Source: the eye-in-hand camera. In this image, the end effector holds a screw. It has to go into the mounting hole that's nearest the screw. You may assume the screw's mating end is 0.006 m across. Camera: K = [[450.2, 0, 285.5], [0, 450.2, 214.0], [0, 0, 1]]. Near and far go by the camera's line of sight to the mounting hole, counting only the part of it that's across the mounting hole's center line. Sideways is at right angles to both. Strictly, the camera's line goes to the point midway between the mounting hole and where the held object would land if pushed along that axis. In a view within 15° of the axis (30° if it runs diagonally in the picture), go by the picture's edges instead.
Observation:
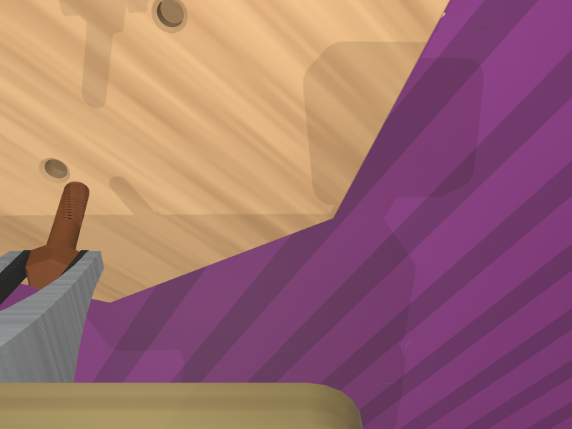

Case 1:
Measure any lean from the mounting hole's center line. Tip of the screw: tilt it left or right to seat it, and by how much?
Right by 9°

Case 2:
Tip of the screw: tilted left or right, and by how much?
Left by 9°

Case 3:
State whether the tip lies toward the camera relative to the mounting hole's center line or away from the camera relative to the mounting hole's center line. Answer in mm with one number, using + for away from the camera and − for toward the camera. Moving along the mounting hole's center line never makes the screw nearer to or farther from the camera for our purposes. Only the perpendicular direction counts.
-12.6
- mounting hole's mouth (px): [54, 170]
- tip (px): [77, 190]
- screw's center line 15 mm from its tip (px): [65, 230]
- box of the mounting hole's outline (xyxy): [43, 161, 66, 180]
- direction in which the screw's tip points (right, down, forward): [-0.17, -0.65, 0.74]

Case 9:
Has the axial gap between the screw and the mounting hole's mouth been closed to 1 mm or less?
no
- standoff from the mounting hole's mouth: 18.2 mm
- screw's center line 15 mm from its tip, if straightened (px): [54, 226]
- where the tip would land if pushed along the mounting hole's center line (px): [98, 155]
